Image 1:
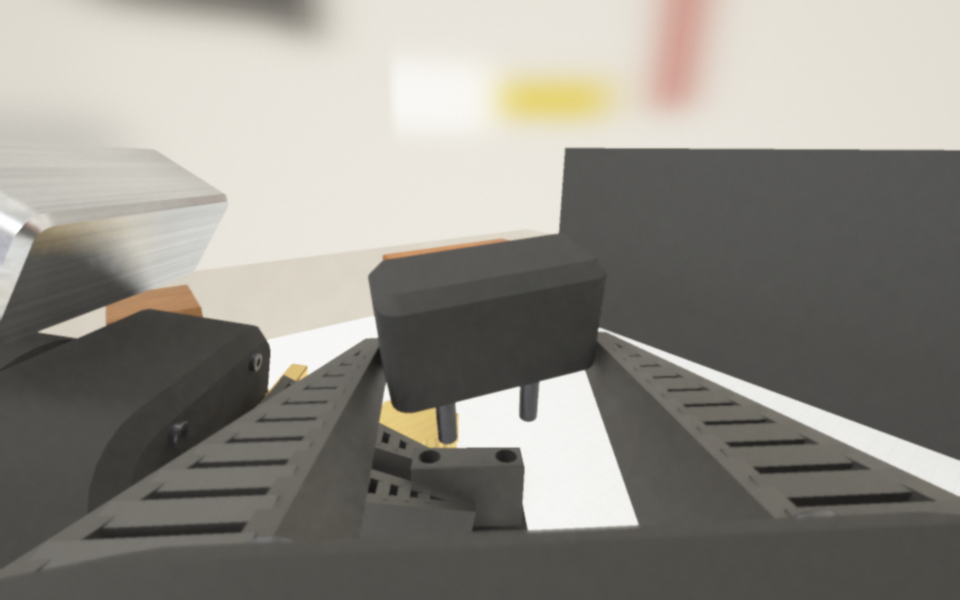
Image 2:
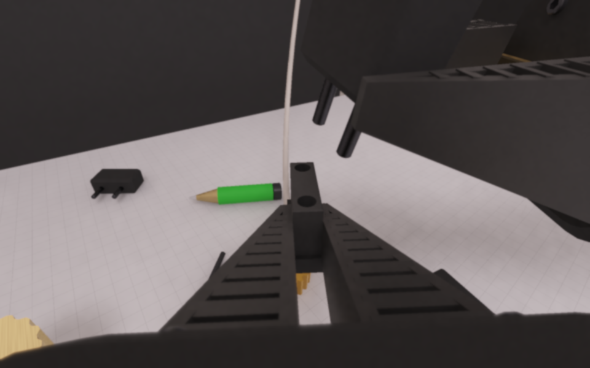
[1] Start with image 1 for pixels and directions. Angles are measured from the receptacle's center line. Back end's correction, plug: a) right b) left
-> a
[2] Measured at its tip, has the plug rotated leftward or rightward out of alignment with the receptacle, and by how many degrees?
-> Rightward, 2°
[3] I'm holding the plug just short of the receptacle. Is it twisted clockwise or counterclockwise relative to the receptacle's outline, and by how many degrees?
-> Counterclockwise, 16 degrees.
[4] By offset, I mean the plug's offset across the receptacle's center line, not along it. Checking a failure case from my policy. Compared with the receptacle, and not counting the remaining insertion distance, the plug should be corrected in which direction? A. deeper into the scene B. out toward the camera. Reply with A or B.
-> A
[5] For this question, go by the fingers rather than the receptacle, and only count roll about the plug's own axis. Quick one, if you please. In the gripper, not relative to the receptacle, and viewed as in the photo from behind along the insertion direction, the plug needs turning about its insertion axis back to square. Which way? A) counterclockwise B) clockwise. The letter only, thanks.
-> B
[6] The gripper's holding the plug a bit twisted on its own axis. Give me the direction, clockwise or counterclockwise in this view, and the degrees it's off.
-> Counterclockwise, 16°
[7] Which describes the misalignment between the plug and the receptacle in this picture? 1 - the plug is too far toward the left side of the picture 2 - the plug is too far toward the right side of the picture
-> 2
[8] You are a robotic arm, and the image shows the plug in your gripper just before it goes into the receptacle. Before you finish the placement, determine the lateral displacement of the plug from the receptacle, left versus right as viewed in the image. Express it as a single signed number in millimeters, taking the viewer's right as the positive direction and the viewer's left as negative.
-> +5 mm
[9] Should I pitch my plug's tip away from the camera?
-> No.
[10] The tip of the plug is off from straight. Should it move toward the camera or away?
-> toward
